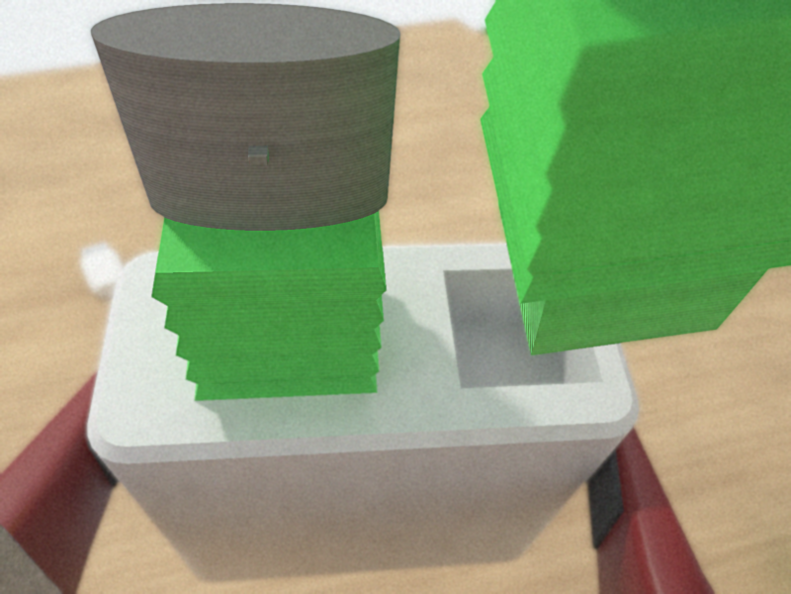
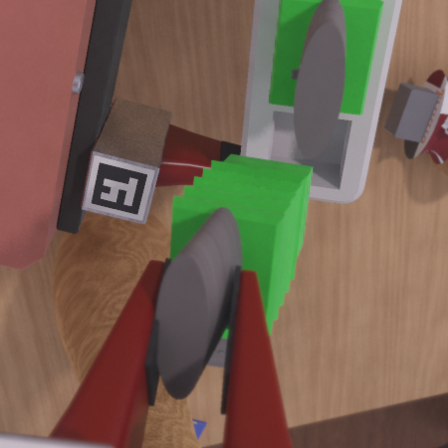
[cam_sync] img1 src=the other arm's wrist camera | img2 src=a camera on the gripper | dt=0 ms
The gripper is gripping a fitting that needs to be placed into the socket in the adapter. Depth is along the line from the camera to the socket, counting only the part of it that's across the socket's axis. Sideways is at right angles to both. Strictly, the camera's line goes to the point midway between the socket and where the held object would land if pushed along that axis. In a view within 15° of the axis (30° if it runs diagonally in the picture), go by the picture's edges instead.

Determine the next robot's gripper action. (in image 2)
Tilt the fitting's tail end 7.7° to the right and 8.9° away from the viewer, pivoting on its tip. Shift the fitting 6.8 mm to the right and 2.3 mm toward the viewer. Then guide it straight in.

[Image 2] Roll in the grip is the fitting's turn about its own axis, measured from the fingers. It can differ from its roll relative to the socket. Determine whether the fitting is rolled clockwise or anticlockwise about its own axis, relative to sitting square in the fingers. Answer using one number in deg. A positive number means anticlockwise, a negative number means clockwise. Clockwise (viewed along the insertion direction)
+0.3
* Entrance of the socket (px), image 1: (519, 323)
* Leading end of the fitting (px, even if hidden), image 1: (598, 267)
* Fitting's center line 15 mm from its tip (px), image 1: (634, 173)
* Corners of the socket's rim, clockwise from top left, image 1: (442, 270), (570, 267), (603, 382), (460, 388)
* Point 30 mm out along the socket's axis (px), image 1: (588, 149)
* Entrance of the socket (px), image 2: (307, 151)
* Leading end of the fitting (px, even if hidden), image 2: (268, 198)
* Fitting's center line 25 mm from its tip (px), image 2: (238, 243)
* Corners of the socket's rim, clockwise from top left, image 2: (273, 110), (352, 120), (339, 189), (265, 179)
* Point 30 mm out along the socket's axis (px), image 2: (299, 216)
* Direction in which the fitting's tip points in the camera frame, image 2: [0.28, -0.32, 0.90]
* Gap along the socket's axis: 20.9 mm
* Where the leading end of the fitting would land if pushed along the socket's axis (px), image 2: (277, 155)
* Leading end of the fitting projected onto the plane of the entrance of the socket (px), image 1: (545, 369)

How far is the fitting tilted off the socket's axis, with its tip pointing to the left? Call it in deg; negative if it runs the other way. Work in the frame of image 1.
-3.8
